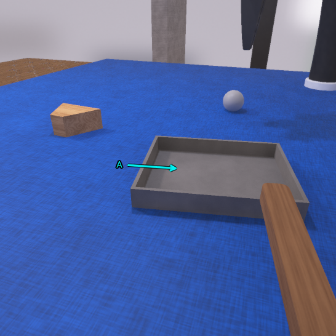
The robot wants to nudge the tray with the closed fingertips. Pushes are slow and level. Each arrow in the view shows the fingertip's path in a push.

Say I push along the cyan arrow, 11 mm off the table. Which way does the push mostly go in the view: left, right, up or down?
right

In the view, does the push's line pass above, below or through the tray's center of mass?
Through it

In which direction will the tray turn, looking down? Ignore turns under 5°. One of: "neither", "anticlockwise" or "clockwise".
neither
